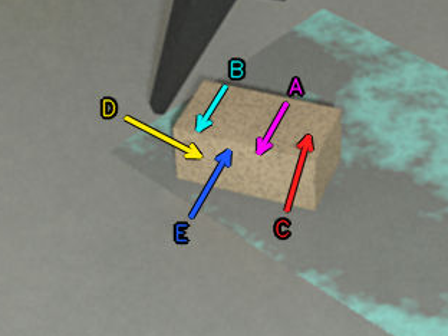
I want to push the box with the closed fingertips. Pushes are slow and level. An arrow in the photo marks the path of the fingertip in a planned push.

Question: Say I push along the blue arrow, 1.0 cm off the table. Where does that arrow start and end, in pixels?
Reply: From (191, 216) to (228, 152)

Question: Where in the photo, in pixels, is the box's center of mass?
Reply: (258, 144)

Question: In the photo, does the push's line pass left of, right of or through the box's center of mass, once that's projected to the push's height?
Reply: Left of it

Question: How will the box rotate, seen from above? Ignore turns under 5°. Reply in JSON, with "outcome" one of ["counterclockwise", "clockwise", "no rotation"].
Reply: {"outcome": "clockwise"}
